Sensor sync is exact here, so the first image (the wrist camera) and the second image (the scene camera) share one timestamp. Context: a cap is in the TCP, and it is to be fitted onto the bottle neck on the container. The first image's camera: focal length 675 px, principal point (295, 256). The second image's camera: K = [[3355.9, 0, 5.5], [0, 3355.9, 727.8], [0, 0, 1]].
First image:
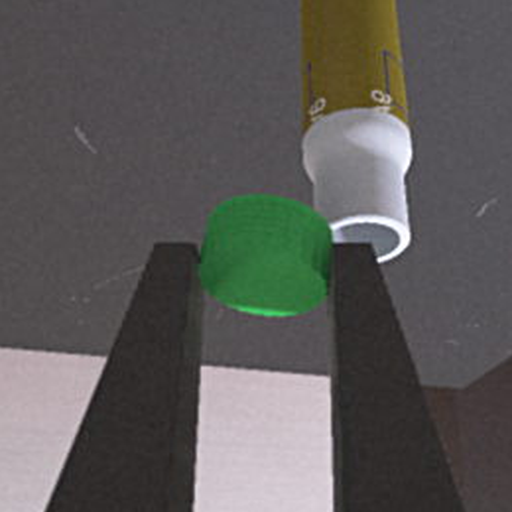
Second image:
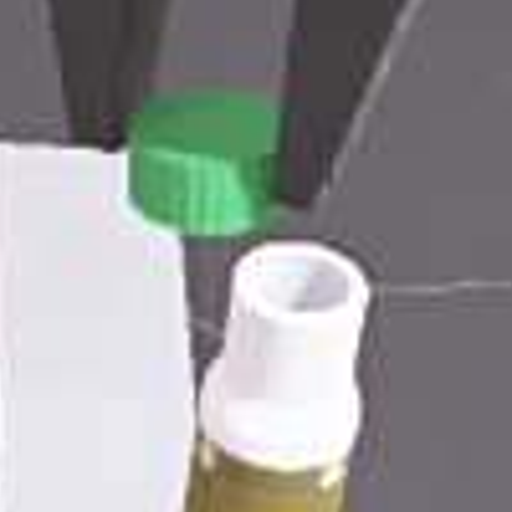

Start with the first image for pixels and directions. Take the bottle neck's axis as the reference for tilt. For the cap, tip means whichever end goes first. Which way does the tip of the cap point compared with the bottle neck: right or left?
Right
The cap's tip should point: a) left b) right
a
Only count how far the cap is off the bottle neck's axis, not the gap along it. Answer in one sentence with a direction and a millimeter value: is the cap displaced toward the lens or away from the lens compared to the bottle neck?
It is displaced 11 mm toward the lens.
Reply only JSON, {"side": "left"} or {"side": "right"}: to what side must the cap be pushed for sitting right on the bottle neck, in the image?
{"side": "right"}
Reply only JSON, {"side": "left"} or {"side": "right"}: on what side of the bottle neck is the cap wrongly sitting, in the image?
{"side": "left"}
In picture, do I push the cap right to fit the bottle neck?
Yes
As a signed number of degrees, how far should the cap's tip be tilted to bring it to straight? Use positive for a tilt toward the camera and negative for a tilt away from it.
+3°
